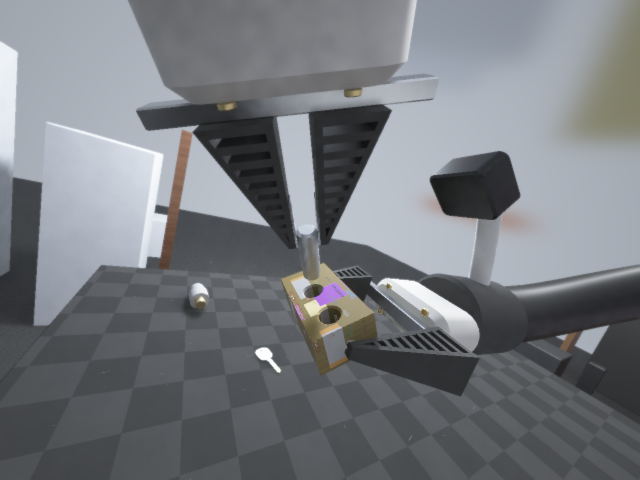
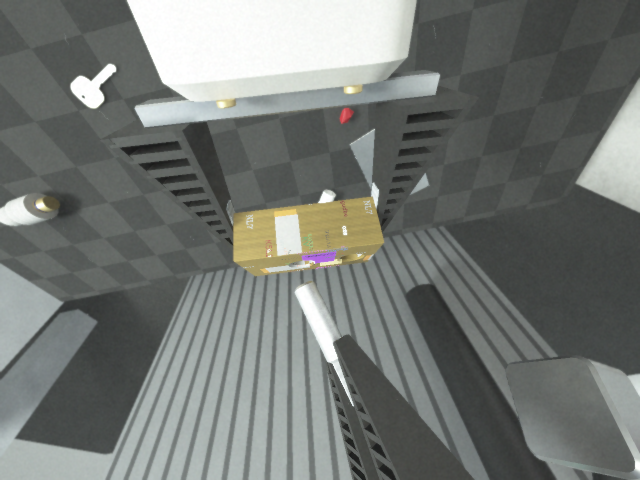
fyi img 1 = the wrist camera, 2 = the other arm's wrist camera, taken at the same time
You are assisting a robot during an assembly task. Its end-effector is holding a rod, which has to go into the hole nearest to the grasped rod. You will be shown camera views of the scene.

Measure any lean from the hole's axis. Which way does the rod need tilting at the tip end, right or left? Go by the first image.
Right

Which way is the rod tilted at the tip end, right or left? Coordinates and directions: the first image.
Left

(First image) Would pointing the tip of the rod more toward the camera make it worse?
No

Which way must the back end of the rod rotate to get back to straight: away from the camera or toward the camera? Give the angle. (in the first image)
Away from the camera, 19°

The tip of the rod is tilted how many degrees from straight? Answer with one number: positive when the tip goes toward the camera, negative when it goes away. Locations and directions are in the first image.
-19°

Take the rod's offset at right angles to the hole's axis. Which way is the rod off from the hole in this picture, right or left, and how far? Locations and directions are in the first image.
Right, 2 mm

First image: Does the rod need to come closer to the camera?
Yes.

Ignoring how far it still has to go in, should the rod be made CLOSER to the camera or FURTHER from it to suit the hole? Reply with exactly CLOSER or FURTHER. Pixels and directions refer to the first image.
CLOSER

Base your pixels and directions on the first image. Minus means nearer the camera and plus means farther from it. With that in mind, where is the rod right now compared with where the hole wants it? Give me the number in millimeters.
+1 mm
